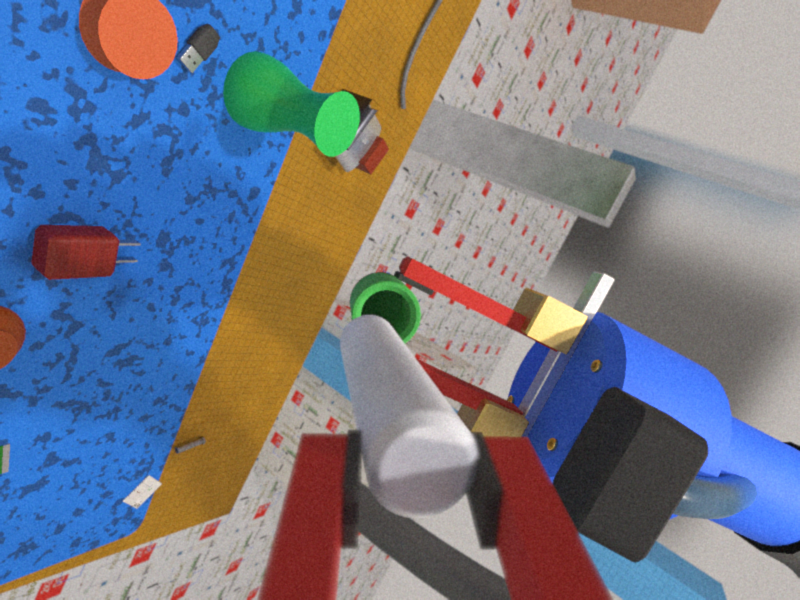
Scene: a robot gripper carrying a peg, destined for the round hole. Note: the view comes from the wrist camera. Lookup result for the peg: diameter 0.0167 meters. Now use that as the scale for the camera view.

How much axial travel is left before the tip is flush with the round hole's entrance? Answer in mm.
Hard to tell when looking along the axis: about 19 to 37 mm. A side view would settle it.
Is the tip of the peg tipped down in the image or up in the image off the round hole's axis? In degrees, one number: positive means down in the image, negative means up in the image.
1
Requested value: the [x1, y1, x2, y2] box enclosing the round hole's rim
[361, 290, 411, 340]
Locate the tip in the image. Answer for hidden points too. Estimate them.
[367, 341]
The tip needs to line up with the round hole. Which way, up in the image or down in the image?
Up
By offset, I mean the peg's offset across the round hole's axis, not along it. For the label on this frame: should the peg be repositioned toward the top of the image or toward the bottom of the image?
Top
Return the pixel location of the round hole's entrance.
[386, 315]
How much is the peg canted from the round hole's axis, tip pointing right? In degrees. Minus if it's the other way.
-3
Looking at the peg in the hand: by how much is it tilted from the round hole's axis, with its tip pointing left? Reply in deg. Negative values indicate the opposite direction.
3
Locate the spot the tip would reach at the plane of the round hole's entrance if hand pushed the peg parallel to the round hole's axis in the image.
[364, 325]
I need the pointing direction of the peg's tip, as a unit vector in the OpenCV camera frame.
[-0.16, -0.15, 0.98]
